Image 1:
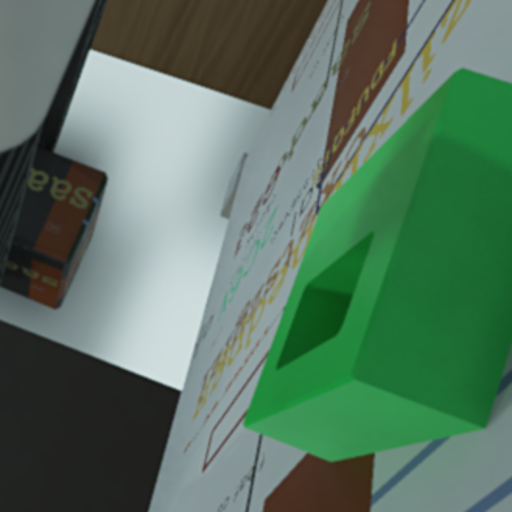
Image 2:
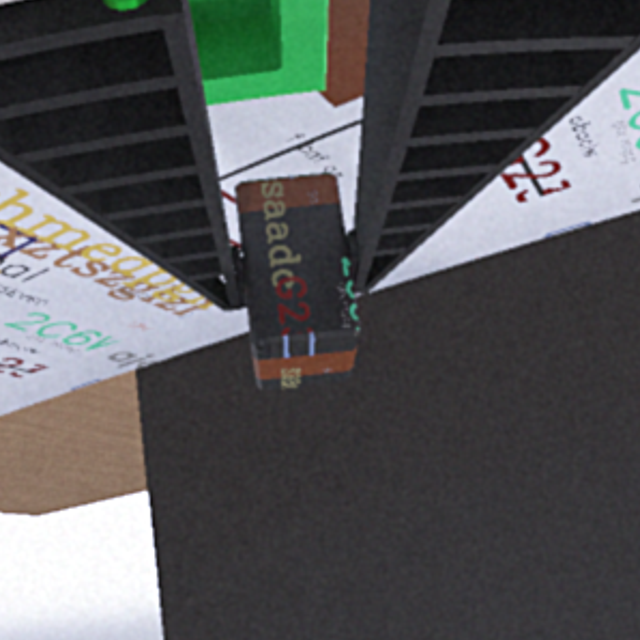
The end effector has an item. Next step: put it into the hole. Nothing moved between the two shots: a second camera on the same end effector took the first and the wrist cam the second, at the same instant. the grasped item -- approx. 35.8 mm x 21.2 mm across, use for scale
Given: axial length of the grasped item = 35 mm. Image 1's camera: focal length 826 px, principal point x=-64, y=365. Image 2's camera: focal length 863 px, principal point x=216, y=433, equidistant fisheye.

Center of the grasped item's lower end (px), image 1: x=82, y=248
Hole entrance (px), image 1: x=320, y=306
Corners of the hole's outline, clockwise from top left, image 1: x=305, y=285, x=377, y=227, x=339, y=333, x=274, y=372
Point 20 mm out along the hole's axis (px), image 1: x=226, y=272
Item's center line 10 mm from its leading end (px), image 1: x=40, y=231
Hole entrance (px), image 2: x=236, y=32
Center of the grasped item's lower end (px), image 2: x=286, y=213
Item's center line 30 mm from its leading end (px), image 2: x=302, y=341
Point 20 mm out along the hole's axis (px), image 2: x=247, y=97
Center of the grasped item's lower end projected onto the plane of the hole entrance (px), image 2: x=255, y=40
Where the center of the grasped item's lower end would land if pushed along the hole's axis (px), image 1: x=306, y=331
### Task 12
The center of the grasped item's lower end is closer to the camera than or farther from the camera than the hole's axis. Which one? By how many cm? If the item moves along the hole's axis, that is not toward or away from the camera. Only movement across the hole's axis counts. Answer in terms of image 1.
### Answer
Farther, 0.22 cm
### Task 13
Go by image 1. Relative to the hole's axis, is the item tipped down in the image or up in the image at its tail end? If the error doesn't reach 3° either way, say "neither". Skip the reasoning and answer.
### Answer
neither
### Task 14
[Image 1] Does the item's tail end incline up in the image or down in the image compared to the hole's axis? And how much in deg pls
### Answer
Up, 1.5°
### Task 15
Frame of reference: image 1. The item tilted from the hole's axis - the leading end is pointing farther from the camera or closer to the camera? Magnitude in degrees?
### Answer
Closer, 1.4°
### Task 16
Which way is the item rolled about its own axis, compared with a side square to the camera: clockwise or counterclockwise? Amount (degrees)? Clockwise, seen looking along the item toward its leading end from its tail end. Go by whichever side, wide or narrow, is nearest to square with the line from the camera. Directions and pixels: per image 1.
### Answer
Counterclockwise, 20.1°
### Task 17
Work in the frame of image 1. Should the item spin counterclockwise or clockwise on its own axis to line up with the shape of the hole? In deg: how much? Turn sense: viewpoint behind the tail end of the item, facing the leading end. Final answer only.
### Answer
0.0°
